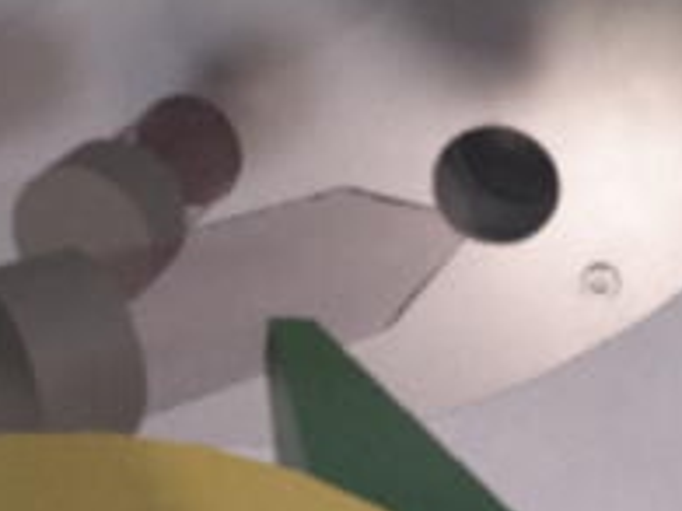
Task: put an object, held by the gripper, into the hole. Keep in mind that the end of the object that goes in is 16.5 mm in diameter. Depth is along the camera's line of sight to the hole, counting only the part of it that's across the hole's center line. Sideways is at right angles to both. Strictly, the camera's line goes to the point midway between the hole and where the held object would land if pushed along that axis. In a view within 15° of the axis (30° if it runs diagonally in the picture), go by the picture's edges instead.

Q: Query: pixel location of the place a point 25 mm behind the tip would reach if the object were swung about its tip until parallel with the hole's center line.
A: (393, 323)
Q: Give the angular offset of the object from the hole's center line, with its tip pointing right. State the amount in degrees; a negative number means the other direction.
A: +28
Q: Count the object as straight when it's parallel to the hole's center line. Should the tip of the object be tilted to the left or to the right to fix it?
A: The tip should be tilted to the left.
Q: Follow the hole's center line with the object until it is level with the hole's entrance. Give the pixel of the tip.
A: (498, 155)
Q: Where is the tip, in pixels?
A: (452, 229)
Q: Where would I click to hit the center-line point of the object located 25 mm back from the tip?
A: (284, 283)
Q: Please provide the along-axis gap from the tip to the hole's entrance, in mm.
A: 25.4 mm
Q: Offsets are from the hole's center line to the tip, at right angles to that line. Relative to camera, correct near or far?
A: Far
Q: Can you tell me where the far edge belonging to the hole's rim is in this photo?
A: (464, 236)
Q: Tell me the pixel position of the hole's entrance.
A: (494, 186)
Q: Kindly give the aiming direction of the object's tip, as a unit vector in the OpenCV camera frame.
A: [0.82, -0.26, 0.50]
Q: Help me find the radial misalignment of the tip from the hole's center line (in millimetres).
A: 4.3 mm
